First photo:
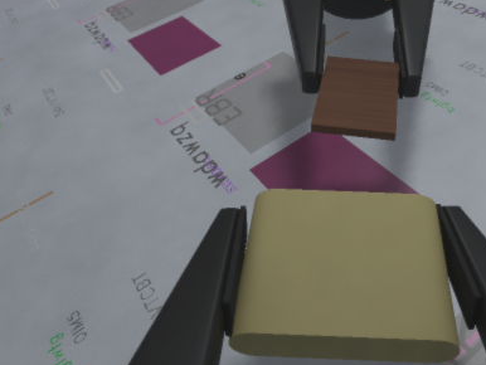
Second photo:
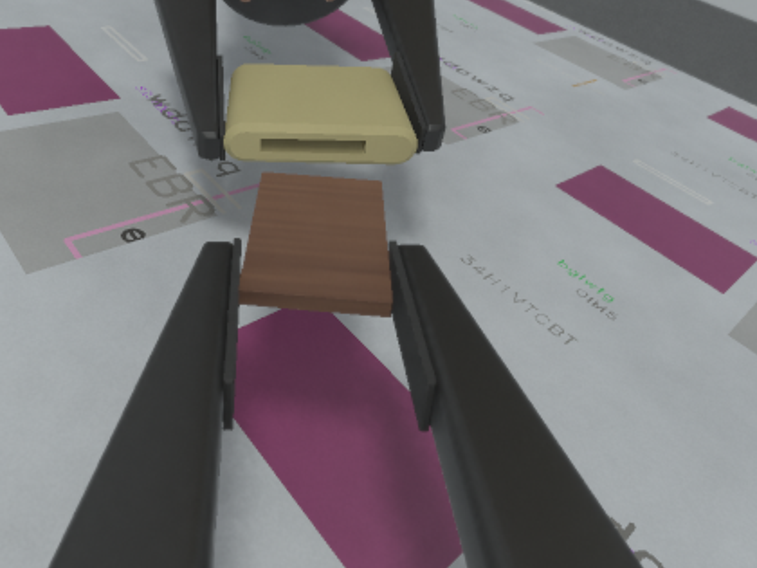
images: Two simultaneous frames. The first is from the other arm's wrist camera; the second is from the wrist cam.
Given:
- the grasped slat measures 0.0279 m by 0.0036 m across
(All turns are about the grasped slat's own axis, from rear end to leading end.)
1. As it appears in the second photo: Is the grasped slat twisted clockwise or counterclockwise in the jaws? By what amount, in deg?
0 deg

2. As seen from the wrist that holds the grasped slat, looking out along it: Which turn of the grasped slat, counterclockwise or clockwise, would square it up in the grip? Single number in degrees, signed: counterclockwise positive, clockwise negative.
0
